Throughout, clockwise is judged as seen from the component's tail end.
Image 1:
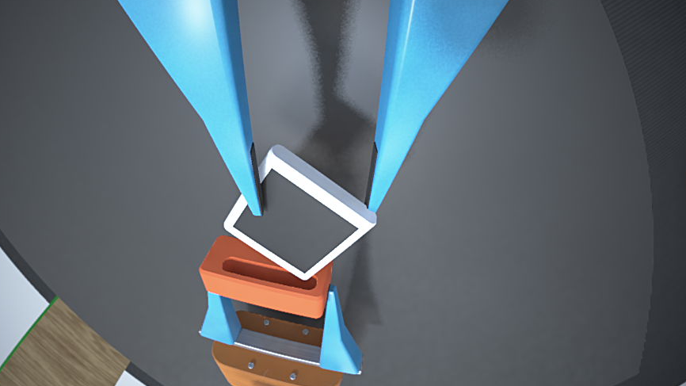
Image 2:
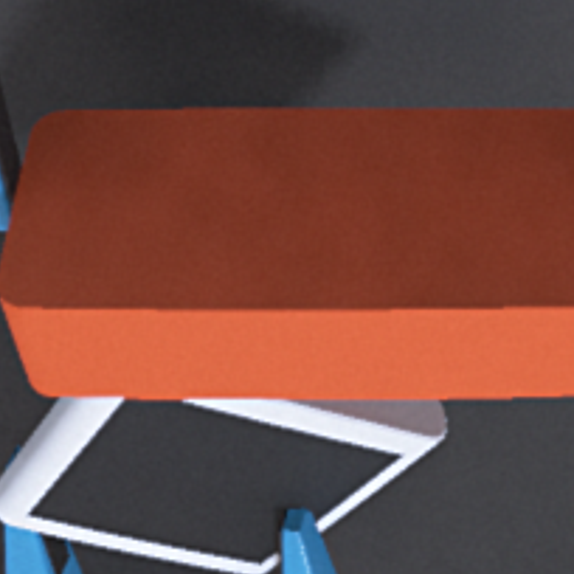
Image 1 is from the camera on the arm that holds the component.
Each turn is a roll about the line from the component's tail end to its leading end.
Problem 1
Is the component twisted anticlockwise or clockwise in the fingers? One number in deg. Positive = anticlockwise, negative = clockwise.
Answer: -19
